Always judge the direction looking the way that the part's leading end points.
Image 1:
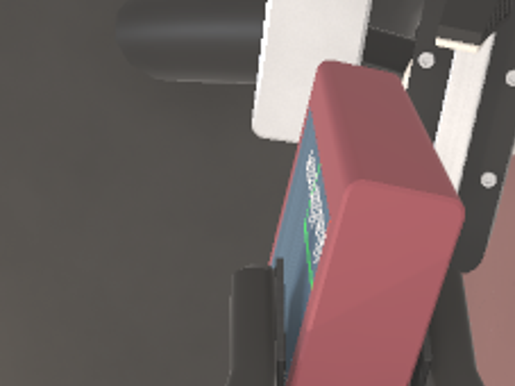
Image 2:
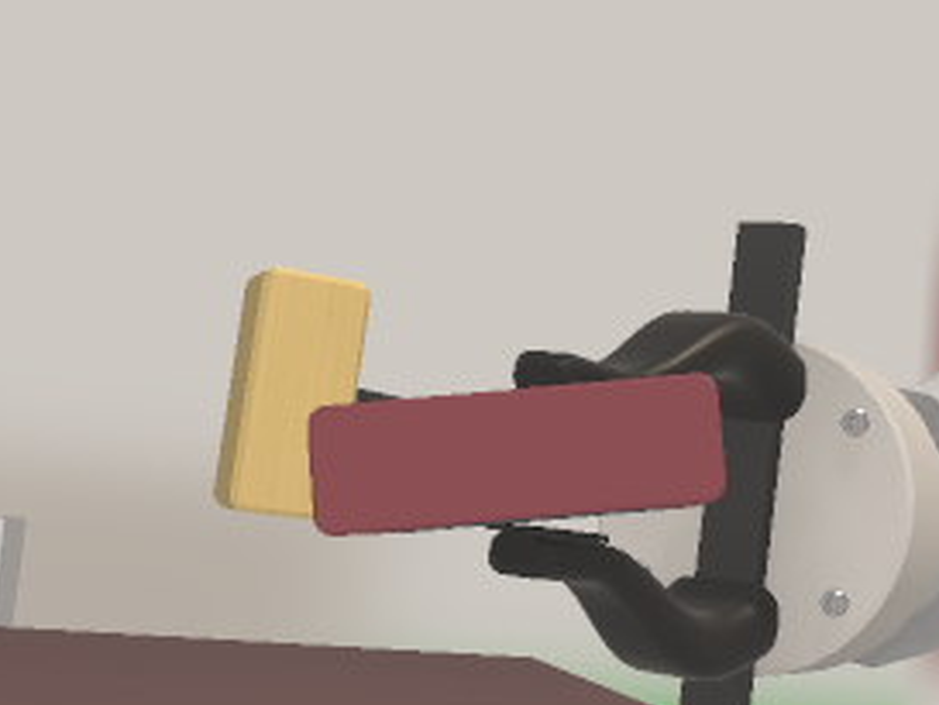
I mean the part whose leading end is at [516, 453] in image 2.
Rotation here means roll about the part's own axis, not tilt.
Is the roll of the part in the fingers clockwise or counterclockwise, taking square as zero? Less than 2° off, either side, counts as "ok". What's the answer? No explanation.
clockwise

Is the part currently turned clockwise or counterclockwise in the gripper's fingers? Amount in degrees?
clockwise, 12.2°
